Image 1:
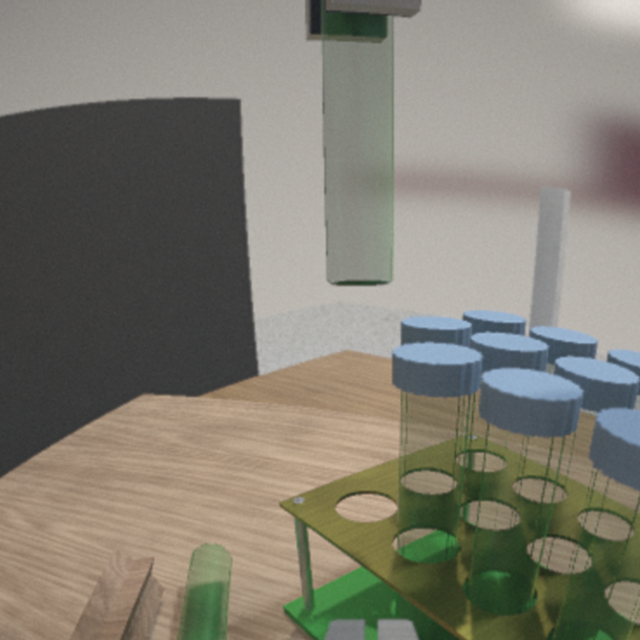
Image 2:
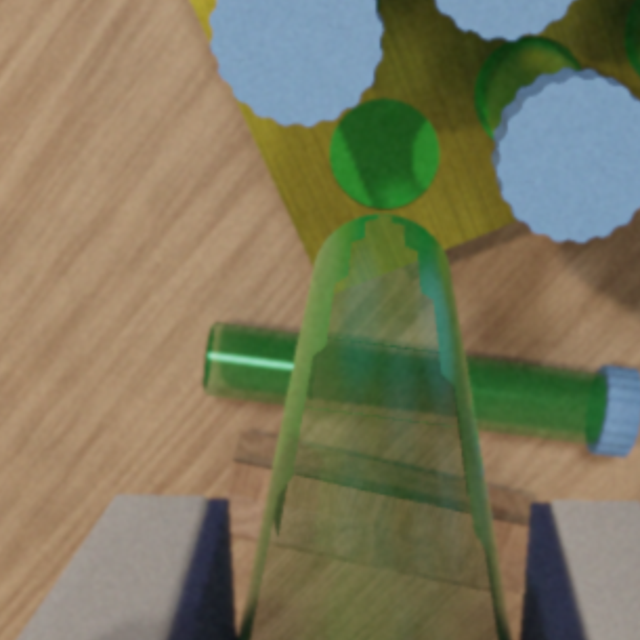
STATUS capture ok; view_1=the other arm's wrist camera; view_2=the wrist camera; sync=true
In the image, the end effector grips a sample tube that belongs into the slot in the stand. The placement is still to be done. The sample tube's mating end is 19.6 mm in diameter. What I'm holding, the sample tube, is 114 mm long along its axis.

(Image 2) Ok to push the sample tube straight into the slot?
Yes. It's lined up and straight, so slide it straight in.
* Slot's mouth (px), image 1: (366, 505)
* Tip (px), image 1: (360, 282)
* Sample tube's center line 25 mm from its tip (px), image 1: (359, 204)
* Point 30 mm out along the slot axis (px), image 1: (365, 429)
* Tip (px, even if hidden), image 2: (382, 280)
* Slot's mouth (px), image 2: (384, 155)
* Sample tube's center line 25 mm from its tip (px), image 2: (380, 345)
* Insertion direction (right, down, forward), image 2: [-0.03, -0.44, 0.90]
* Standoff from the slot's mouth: 79.7 mm
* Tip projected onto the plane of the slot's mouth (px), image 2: (384, 160)
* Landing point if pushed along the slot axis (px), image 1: (363, 505)
